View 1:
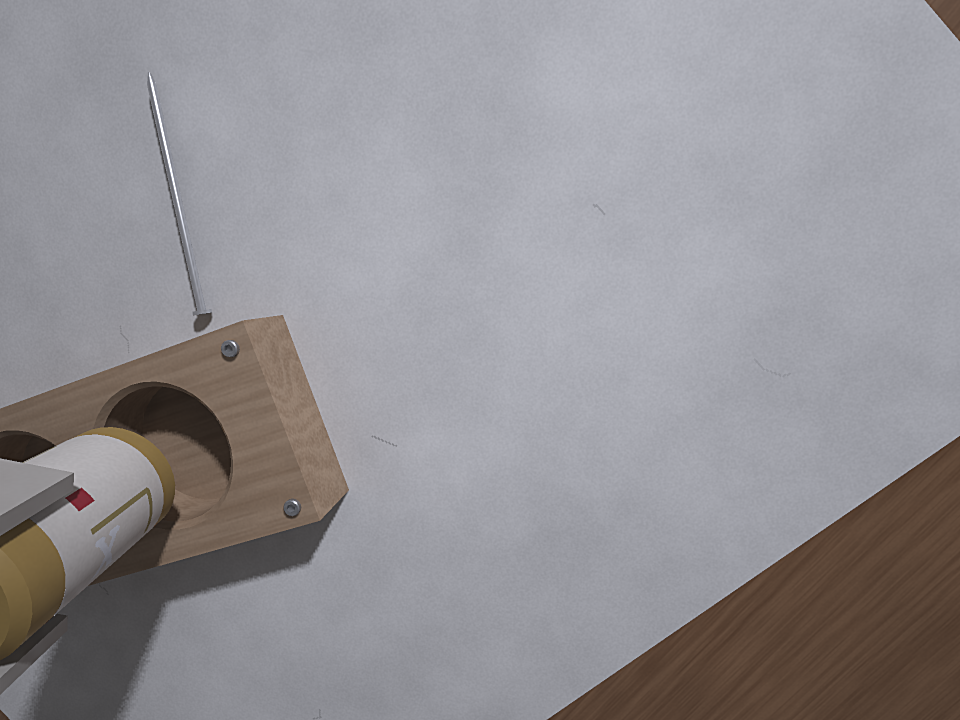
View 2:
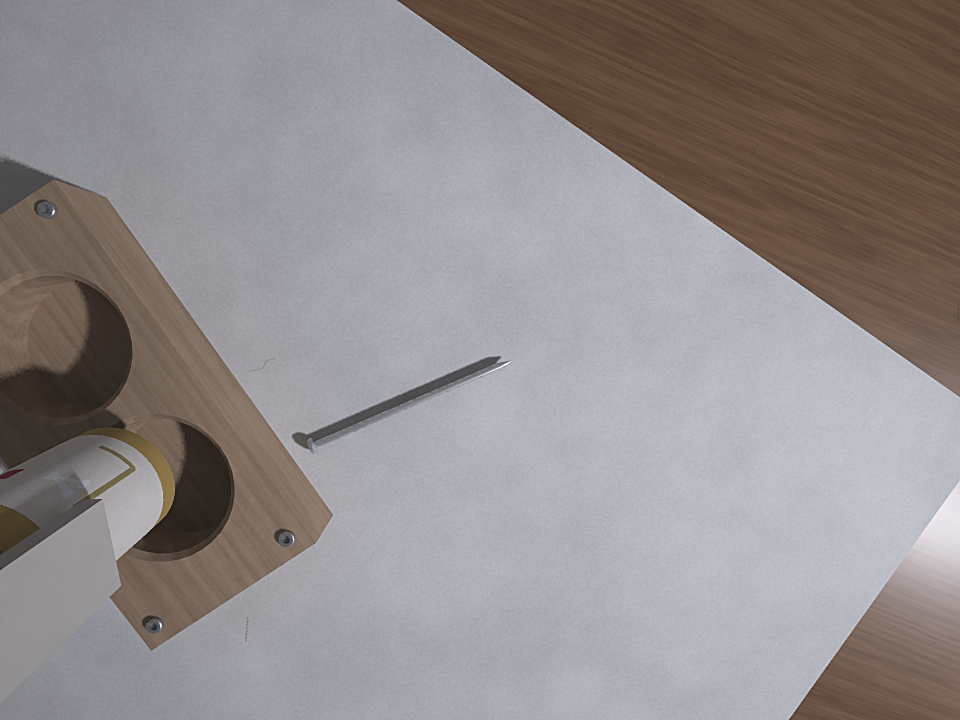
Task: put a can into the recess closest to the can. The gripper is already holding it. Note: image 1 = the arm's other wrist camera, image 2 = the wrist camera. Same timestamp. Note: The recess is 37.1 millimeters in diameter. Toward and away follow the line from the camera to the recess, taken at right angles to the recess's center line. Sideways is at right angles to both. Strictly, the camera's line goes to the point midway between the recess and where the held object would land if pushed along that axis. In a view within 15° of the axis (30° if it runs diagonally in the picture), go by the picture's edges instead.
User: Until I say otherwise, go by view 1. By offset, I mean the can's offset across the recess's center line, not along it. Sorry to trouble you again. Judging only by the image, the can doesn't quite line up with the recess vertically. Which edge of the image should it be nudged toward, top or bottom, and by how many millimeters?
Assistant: Top, 0.6 mm

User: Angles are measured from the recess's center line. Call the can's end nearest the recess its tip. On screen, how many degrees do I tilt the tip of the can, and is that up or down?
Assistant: 7°, down

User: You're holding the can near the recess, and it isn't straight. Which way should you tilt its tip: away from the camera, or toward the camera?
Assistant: toward

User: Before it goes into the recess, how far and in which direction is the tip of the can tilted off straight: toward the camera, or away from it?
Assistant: 5° away from the camera

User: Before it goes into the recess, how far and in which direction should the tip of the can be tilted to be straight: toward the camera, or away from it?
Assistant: 5° toward the camera

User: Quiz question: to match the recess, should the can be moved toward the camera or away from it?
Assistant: Toward it
